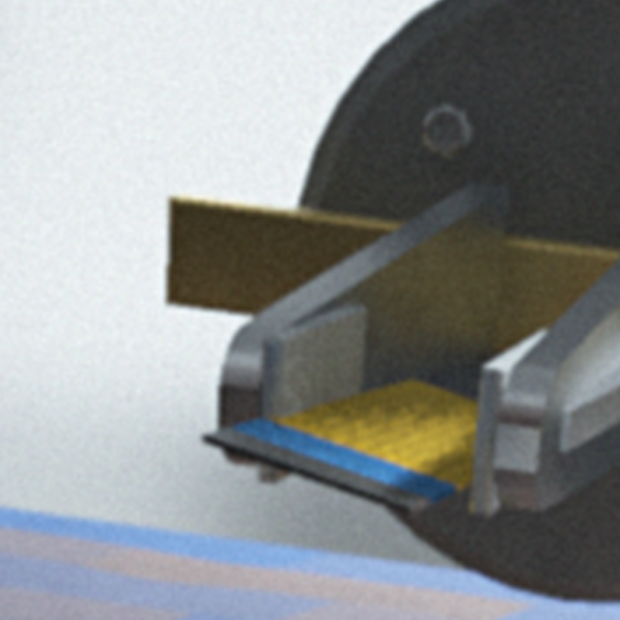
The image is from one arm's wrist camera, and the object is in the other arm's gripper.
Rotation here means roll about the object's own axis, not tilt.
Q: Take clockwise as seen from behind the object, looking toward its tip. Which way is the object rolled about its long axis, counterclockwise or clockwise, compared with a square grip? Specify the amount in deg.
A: Counterclockwise, 10 deg
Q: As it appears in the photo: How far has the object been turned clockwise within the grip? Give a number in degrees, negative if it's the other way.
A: 10
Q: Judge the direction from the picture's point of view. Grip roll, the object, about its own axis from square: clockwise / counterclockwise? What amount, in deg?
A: Clockwise, 10 deg
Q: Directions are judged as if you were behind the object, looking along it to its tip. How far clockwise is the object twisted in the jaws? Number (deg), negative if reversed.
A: -10
